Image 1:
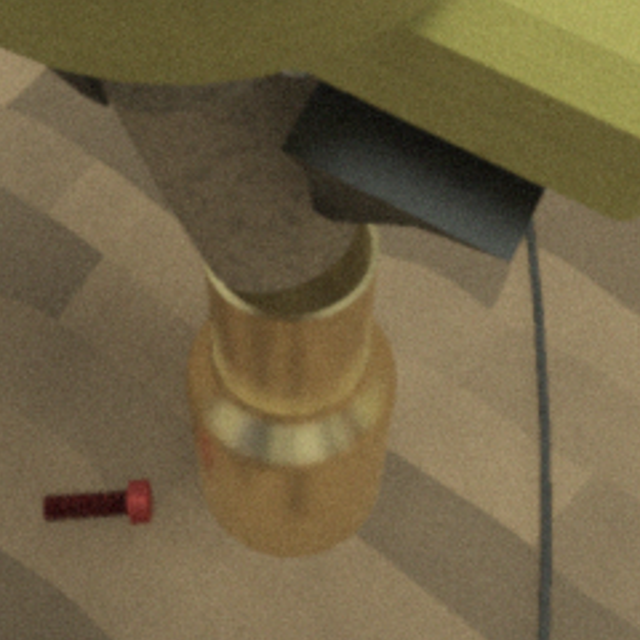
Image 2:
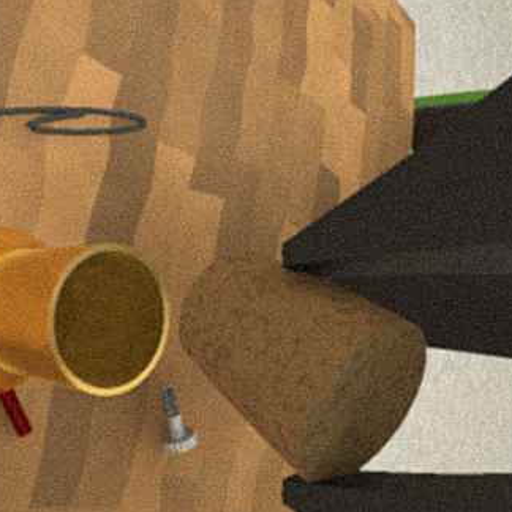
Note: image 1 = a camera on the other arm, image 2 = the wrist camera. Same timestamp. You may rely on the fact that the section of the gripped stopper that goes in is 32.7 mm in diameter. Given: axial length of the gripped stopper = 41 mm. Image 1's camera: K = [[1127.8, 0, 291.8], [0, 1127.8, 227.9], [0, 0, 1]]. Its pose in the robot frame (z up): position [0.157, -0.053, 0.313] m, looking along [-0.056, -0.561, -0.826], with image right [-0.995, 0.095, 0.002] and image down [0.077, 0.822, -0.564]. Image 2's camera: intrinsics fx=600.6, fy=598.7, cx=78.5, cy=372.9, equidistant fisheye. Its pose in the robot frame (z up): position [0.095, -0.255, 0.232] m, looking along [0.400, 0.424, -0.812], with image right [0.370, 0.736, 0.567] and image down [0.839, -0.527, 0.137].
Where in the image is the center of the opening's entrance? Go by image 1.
(291, 244)
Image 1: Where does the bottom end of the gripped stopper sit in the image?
(280, 235)
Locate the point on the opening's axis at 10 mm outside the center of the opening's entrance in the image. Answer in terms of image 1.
(291, 217)
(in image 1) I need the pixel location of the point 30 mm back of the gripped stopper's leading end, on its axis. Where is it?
(227, 103)
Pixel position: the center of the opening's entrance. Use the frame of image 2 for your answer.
(112, 320)
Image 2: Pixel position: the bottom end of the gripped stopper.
(231, 310)
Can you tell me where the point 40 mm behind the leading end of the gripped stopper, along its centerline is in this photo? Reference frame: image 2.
(361, 403)
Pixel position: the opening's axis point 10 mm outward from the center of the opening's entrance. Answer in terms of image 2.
(140, 323)
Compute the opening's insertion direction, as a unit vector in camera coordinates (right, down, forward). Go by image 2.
[-0.57, -0.14, 0.81]
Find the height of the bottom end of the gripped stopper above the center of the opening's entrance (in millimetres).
25 mm
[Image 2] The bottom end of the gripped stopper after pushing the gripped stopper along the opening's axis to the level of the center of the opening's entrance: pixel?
(157, 304)
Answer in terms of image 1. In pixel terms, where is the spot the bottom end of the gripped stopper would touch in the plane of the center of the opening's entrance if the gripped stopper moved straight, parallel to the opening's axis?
(281, 305)
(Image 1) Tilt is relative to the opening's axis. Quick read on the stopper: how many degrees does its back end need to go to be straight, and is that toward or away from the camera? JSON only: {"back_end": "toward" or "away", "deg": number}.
{"back_end": "toward", "deg": 15}
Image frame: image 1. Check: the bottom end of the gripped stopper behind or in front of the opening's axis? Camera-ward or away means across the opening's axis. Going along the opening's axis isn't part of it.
In front
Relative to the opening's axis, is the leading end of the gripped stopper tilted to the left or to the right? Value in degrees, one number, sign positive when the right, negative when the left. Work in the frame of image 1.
17
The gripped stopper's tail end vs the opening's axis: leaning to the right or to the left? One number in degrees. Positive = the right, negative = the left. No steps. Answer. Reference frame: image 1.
-17
